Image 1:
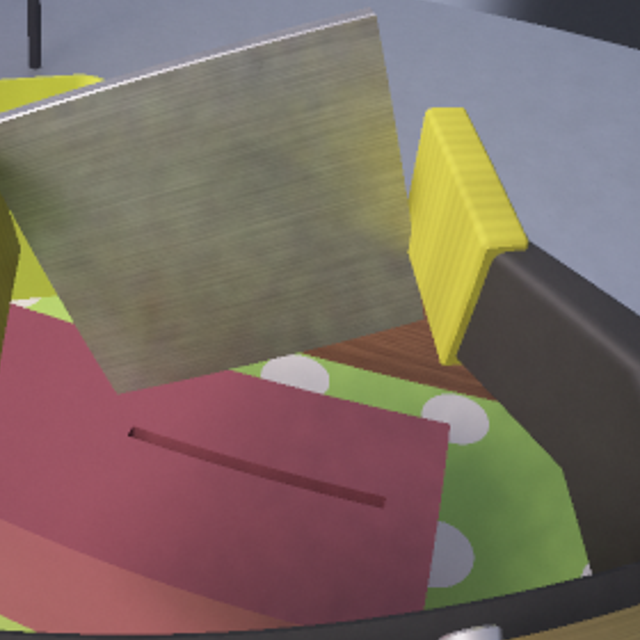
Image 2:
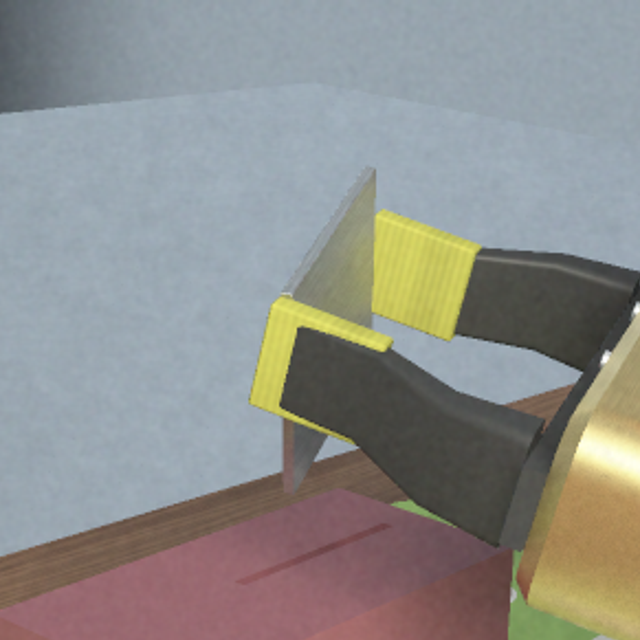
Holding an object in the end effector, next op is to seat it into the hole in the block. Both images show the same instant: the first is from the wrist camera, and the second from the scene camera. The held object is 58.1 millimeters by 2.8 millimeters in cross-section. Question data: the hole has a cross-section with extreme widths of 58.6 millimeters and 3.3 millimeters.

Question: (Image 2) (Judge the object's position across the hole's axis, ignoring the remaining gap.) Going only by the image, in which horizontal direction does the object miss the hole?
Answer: Rightward

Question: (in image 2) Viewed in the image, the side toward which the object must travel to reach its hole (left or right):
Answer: Left

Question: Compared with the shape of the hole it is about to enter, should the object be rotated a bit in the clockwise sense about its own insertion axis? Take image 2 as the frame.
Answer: Yes

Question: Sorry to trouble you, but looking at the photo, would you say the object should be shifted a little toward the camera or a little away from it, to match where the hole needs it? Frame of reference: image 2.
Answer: away

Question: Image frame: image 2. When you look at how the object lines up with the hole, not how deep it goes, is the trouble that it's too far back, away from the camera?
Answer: No

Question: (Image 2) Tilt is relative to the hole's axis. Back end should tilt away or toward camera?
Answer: away

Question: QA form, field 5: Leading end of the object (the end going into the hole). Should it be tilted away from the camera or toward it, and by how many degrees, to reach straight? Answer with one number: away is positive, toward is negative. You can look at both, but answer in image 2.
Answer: -20°

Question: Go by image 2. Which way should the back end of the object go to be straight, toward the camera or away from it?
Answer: Away from the camera, by 20°.
